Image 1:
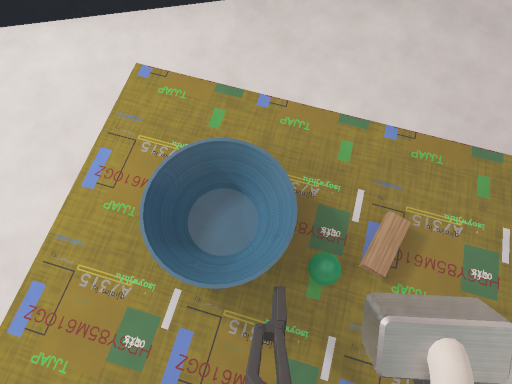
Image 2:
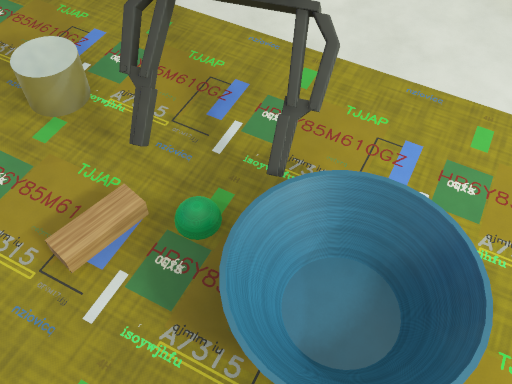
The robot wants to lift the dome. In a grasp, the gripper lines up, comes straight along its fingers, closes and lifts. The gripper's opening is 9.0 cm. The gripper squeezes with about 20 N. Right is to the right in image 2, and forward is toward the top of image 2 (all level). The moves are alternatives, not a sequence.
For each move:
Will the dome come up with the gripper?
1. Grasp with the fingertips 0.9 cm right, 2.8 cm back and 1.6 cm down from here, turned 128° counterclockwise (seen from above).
No
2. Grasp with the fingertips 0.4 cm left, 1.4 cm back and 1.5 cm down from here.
No
